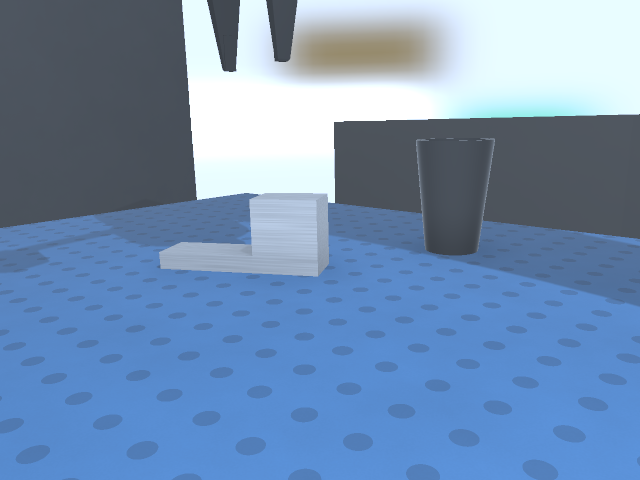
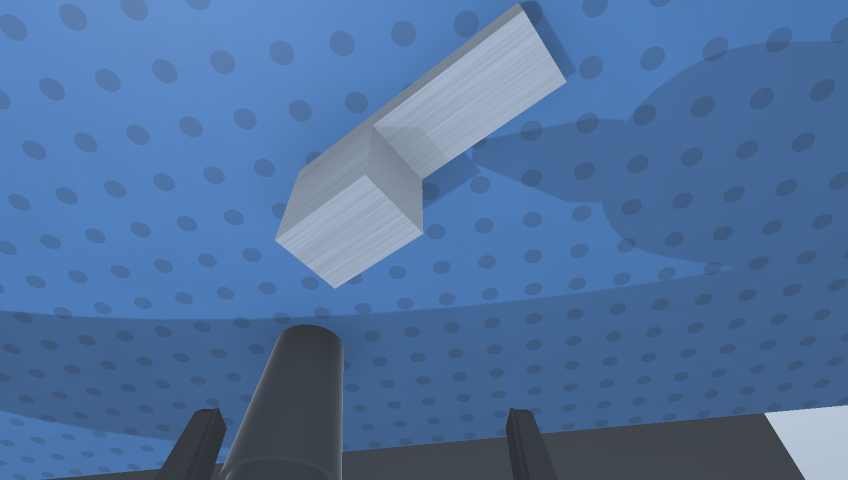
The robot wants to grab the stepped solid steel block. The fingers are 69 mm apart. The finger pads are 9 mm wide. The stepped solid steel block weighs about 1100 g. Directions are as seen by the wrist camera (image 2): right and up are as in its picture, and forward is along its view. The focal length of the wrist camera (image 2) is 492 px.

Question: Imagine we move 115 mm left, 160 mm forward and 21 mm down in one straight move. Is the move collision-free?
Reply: No.
